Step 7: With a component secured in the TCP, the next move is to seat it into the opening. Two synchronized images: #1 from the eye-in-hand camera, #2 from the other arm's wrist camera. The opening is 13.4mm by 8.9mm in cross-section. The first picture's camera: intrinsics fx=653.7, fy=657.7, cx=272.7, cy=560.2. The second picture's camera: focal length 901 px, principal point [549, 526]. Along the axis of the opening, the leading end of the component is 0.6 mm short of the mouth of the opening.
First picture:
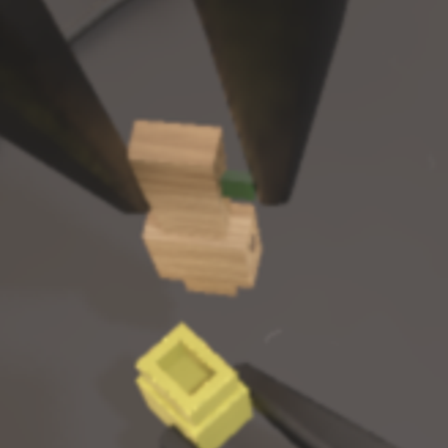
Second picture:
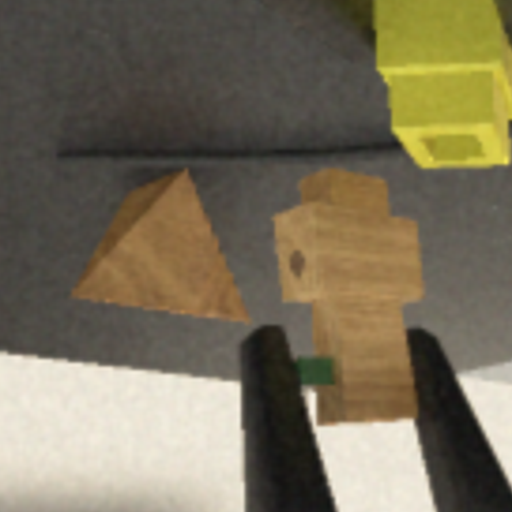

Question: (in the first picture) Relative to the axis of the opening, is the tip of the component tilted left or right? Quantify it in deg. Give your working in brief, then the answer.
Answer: Tip at [215, 278]
30 mm back along its center line: [188, 192]
If it were straight, that would be at [196, 185]
The difference has a component of 8.9 px left
At about 4.76 px/mm, that's 8.9 / 4.76 = 1.9 mm
Its rear end leans asin(1.9 / 30) = 4° that way, so its tip points right
=> Right, 4°
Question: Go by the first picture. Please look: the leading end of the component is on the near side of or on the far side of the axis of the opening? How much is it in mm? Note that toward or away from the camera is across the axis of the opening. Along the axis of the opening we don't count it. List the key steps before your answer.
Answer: The first picture: tip at [215, 278], opening at [185, 367]
The second picture: tip at [343, 179], opening at [454, 149]
Let g be the gap along the axis, d the offset away from the first picture's camera, and s the offset to the right in the first picture
s ≈ 12.9 mm
In the first picture it looks 18.0 mm out along the axis: 0.53 g + 0.85 d - 0.06 s = 18.0
In the second picture it looks 5.2 mm out along the axis: 0.96 g + 0.27 d - 0.1 s = 5.2
Solving: g = 0.7 mm, d = 21.7 mm
=> Far side, 21.7 mm
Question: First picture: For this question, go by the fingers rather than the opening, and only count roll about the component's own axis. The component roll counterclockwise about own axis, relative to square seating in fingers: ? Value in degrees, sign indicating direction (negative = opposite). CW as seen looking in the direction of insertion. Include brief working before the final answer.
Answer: Across its tip, its midline runs from [192, 276] to [238, 281]
Square in the fingers, that would run from [192, 280] to [238, 277]
So it's rolled about 10° clockwise
=> -10
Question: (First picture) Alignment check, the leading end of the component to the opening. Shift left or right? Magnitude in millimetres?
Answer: Left, 12.9 mm
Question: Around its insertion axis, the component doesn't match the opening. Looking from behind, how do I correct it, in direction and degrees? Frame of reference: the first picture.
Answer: Clockwise by 35°
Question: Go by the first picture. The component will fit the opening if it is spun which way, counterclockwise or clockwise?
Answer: clockwise
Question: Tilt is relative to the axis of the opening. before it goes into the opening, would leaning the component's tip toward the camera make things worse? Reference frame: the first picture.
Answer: no
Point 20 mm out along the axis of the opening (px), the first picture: [169, 319]
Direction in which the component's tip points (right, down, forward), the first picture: [0.10, 0.18, 0.98]
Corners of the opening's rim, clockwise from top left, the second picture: [417, 136], [475, 134], [487, 160], [435, 162]
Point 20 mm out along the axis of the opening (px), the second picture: [457, 276]
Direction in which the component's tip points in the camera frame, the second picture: [-0.09, -0.99, -0.10]
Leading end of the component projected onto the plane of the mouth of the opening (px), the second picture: [343, 175]
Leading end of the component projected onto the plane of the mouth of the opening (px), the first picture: [215, 280]
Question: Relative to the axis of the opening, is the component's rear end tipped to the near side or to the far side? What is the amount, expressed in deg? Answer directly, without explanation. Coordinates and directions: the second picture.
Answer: Near side, 1°
